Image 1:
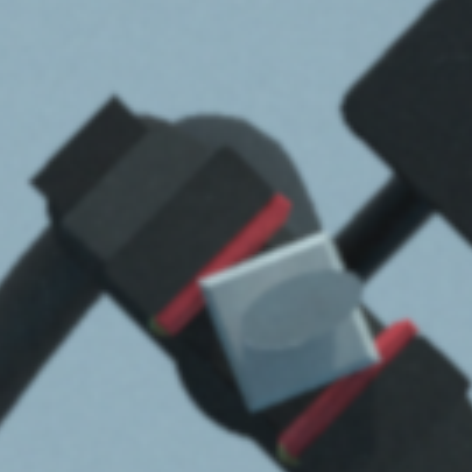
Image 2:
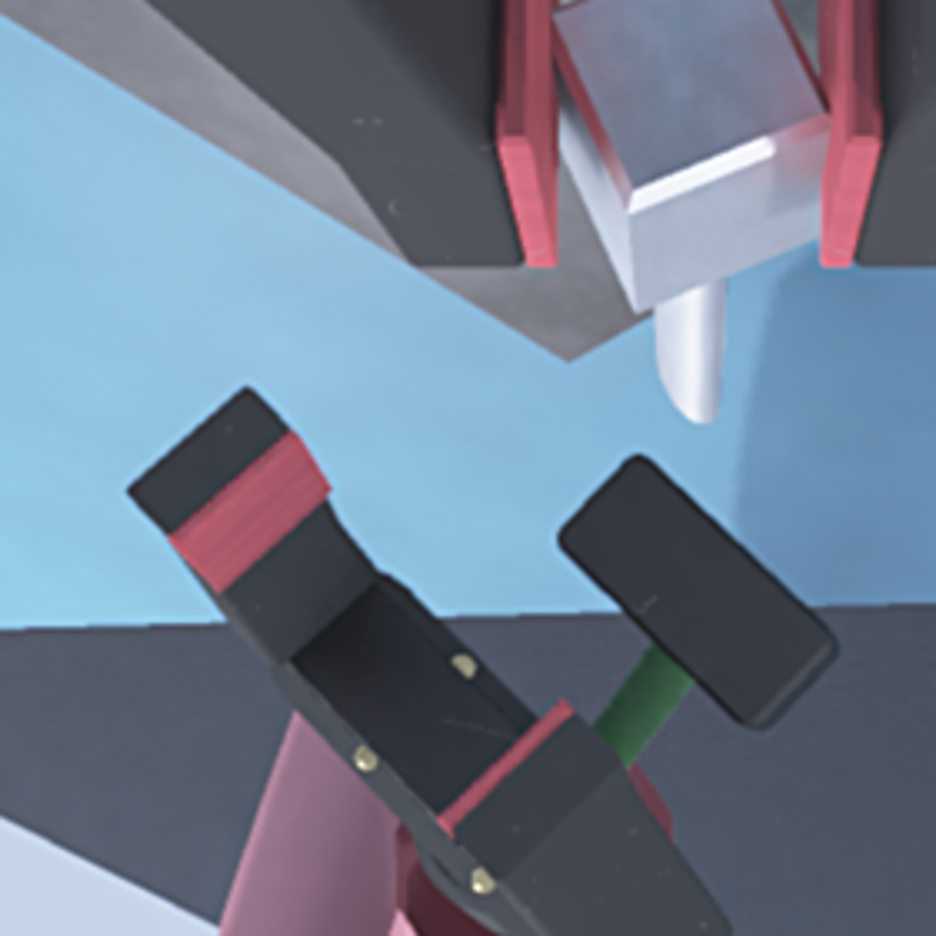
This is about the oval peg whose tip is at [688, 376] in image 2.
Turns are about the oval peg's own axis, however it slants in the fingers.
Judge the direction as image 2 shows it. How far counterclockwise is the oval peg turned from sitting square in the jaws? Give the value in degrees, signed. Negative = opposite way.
24
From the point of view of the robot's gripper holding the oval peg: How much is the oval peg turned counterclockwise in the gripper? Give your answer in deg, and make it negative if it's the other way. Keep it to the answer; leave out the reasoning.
24
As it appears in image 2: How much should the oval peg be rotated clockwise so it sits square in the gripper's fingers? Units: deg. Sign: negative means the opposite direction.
24
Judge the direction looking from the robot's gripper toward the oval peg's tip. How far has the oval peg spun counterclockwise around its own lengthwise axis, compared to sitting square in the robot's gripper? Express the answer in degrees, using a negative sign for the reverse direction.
24
